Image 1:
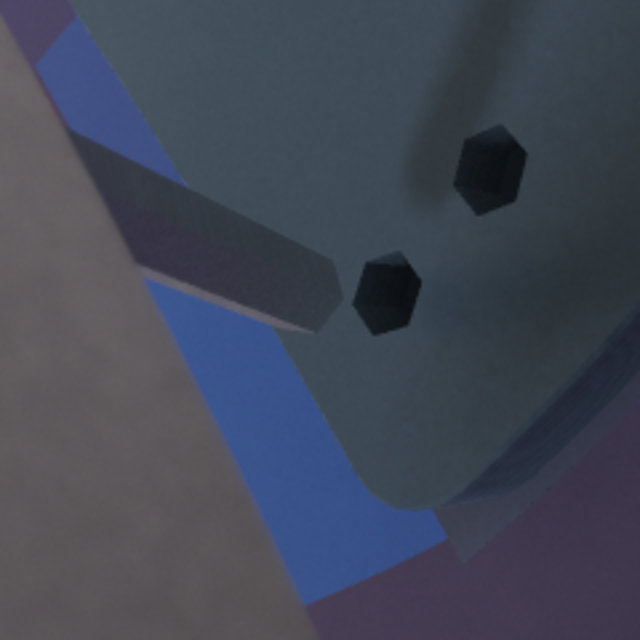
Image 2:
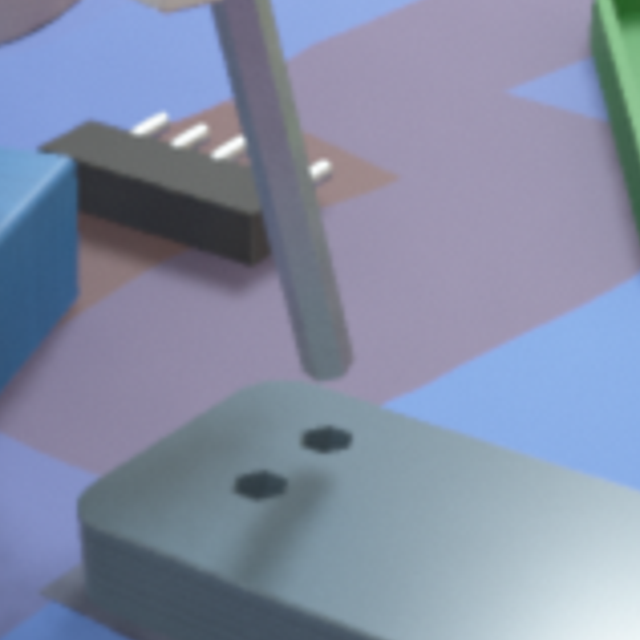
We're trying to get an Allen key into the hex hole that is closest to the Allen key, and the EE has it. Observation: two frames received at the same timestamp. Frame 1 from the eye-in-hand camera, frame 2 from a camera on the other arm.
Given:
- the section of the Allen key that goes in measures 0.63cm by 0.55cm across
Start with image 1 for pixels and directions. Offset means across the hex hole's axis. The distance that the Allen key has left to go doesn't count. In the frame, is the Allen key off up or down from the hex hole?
down
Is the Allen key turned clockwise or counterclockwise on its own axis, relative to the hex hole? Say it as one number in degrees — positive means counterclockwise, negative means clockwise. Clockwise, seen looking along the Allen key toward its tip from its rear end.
-17.9
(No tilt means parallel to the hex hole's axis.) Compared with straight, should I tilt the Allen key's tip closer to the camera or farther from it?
Closer to the camera.
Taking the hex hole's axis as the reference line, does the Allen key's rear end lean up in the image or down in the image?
Up
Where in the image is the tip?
[309, 296]
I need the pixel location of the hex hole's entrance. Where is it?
[386, 293]
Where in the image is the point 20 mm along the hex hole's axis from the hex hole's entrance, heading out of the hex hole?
[222, 278]
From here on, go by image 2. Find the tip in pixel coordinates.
[329, 368]
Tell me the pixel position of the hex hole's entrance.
[326, 439]
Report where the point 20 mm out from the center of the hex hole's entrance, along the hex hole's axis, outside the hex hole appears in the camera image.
[322, 288]
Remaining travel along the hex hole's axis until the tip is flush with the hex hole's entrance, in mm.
9.3 mm
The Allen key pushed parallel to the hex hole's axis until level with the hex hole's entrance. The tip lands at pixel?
[330, 436]
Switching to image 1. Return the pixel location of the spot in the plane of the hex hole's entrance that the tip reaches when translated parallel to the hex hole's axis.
[379, 301]
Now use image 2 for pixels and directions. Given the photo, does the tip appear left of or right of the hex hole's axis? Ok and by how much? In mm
Right, 0.6 mm
